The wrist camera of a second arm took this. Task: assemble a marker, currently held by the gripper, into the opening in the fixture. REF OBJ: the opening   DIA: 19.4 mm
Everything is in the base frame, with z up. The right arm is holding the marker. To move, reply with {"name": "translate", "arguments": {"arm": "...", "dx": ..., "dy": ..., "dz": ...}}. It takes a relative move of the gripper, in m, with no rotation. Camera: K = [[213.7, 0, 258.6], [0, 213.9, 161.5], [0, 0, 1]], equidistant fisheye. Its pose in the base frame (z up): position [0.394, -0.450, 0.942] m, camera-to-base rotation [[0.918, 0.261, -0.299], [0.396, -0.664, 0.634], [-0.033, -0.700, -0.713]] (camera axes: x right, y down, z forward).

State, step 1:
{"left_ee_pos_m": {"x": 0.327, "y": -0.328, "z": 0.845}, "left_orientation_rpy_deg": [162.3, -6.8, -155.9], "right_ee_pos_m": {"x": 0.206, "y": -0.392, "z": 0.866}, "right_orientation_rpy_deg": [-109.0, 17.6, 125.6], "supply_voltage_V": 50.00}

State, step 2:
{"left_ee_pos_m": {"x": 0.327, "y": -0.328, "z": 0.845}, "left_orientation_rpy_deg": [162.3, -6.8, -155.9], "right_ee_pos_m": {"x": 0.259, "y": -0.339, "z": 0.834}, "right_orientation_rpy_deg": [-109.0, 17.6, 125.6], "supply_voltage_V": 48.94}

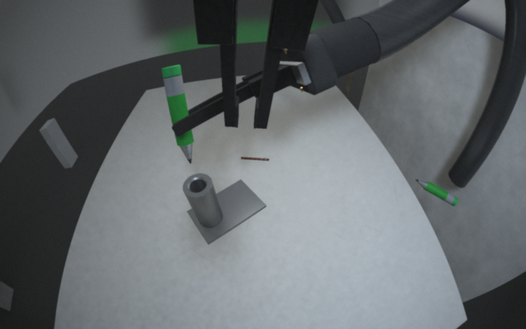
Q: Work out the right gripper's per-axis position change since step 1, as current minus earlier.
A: {"x": 0.053, "y": 0.053, "z": -0.032}
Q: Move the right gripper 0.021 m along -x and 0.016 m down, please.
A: {"name": "translate", "arguments": {"arm": "right", "dx": -0.021, "dy": 0.000, "dz": -0.016}}
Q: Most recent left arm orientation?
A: [162.3, -6.8, -155.9]
